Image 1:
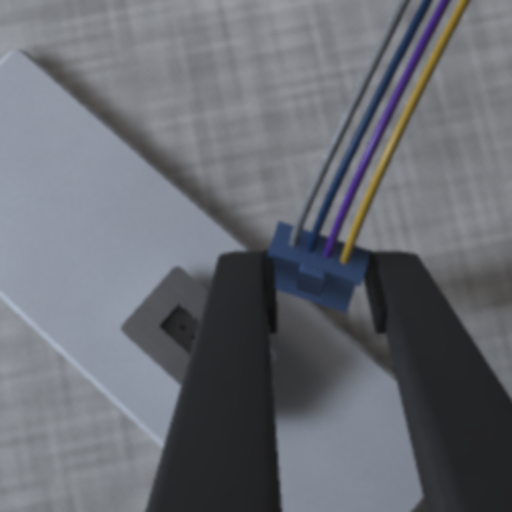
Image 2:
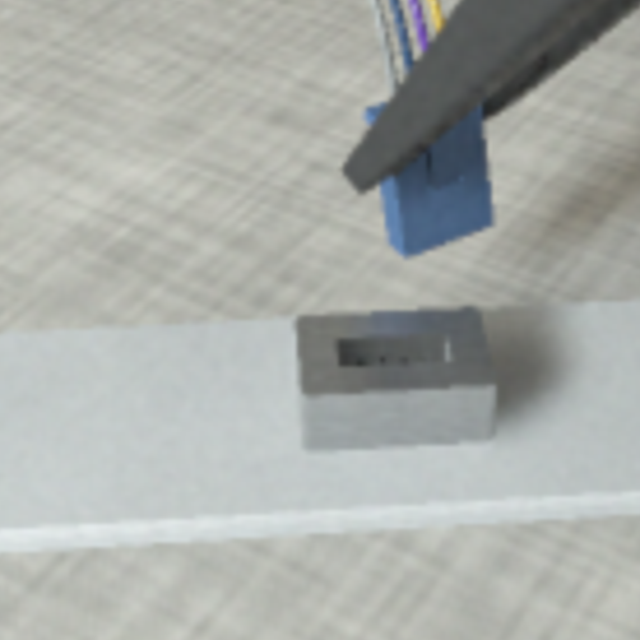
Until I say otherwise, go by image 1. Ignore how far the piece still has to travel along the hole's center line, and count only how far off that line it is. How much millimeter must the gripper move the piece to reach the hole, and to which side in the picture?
21 mm to the left
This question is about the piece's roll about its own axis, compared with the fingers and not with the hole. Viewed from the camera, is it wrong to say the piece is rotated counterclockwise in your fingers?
Yes
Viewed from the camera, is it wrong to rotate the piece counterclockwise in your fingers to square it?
No
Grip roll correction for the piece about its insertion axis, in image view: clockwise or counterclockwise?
counterclockwise
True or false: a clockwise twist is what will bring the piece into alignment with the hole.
True
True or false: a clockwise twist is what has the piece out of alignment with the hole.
False
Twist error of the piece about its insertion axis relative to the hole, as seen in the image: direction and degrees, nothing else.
counterclockwise 22°
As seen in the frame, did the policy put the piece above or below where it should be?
Above
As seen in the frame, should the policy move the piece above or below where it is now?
Below
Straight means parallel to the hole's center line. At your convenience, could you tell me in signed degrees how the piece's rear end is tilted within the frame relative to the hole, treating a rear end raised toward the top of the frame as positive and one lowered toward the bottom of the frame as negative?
+10°
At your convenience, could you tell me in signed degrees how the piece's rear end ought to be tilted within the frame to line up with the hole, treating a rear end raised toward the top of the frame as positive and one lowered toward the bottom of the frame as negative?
-10°
